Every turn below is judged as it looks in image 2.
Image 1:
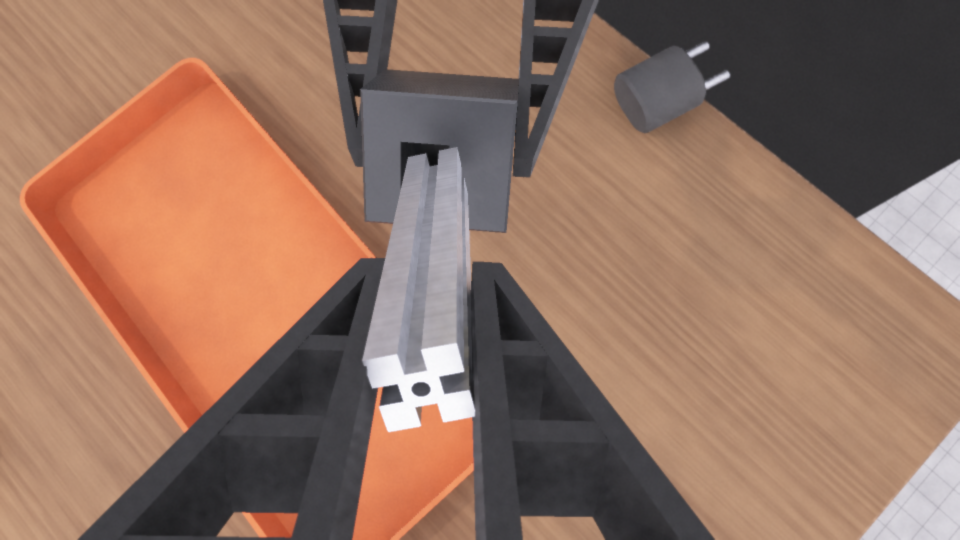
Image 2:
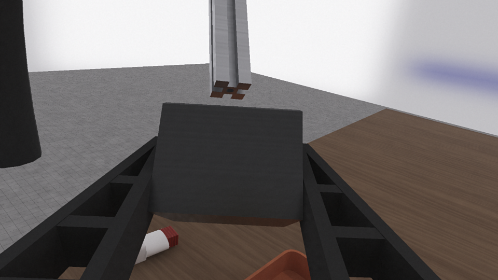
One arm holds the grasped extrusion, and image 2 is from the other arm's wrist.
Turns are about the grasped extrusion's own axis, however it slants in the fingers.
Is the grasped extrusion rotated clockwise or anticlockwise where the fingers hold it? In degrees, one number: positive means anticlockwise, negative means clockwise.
-14.8
